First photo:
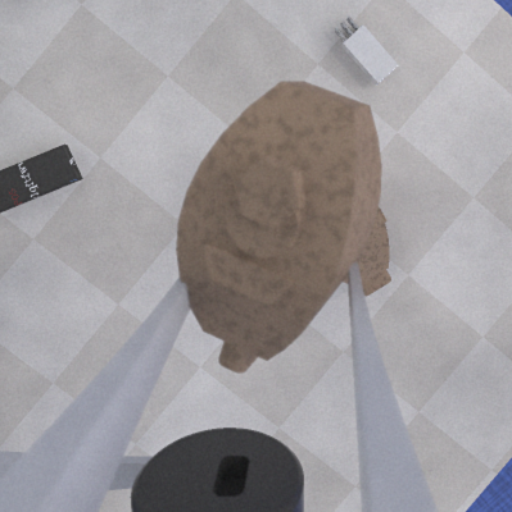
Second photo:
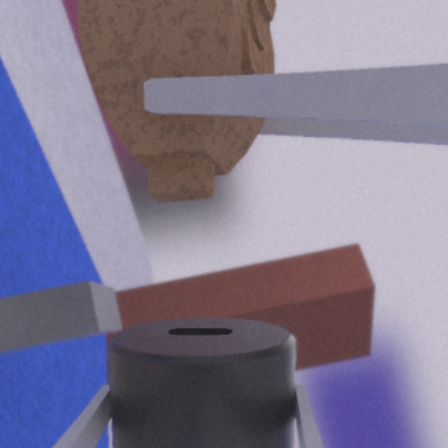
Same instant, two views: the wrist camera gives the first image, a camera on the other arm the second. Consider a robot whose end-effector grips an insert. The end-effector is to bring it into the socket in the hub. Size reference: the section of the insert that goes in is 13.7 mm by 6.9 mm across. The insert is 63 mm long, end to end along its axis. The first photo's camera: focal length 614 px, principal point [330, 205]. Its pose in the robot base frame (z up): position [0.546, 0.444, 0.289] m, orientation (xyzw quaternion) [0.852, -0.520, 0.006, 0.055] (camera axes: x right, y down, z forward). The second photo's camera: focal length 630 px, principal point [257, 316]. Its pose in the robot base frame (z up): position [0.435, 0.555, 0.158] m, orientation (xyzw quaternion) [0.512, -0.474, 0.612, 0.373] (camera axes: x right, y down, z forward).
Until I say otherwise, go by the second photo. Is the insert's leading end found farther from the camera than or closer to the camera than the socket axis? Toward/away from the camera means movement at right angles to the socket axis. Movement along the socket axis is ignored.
farther
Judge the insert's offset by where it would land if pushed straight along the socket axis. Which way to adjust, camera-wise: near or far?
Near.
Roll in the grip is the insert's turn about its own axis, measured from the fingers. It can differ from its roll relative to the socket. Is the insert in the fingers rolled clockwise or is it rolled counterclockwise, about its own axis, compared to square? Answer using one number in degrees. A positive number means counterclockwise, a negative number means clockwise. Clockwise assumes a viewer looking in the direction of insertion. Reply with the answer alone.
-16
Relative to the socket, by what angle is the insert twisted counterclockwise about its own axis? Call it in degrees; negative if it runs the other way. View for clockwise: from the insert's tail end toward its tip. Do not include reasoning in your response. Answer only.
-16
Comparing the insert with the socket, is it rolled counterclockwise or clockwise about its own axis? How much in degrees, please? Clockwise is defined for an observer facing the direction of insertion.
clockwise, 16 degrees
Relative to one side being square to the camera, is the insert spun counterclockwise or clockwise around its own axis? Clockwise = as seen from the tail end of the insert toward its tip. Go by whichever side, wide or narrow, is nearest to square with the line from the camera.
clockwise
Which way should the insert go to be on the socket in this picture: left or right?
right
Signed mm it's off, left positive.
3.5 mm
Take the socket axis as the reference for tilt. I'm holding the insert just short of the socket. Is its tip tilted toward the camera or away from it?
Toward the camera.
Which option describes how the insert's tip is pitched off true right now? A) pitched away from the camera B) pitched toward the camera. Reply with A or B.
B
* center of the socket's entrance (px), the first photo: [231, 475]
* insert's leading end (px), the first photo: [240, 356]
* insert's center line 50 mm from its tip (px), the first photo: [307, 153]
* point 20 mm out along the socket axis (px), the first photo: [229, 401]
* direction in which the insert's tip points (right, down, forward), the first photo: [-0.32, 0.91, 0.26]
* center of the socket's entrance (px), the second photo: [200, 331]
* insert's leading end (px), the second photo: [181, 196]
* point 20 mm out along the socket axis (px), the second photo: [198, 239]
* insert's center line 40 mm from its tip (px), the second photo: [184, 20]
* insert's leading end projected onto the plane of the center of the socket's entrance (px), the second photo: [184, 329]
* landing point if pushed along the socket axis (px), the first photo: [243, 464]
